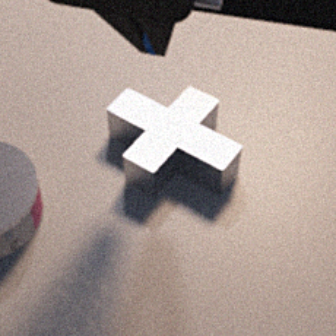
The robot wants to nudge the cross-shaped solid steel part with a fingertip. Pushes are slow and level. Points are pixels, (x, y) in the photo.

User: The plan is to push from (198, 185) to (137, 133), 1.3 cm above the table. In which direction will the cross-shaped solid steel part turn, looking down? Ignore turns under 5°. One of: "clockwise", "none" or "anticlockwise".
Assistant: clockwise
